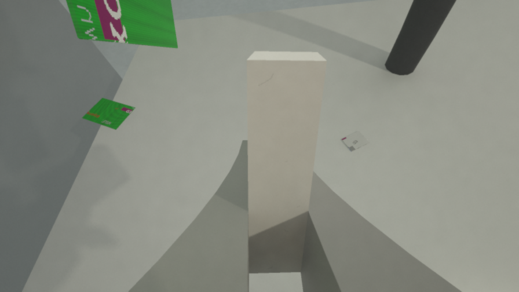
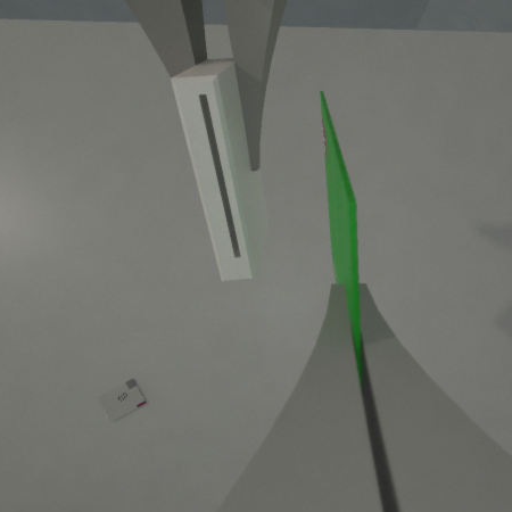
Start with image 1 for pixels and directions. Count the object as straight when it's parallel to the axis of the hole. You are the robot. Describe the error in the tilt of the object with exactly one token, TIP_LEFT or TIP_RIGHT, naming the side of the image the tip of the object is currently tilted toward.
TIP_RIGHT

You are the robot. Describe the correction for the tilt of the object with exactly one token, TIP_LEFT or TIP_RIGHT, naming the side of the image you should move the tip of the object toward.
TIP_LEFT

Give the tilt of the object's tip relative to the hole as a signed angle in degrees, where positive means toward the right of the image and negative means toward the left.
+2°

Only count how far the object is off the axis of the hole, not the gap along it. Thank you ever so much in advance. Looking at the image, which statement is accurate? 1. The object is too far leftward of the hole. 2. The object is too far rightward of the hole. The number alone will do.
1

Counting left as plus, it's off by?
34.3 mm

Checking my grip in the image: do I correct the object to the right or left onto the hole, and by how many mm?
Right, 34.3 mm
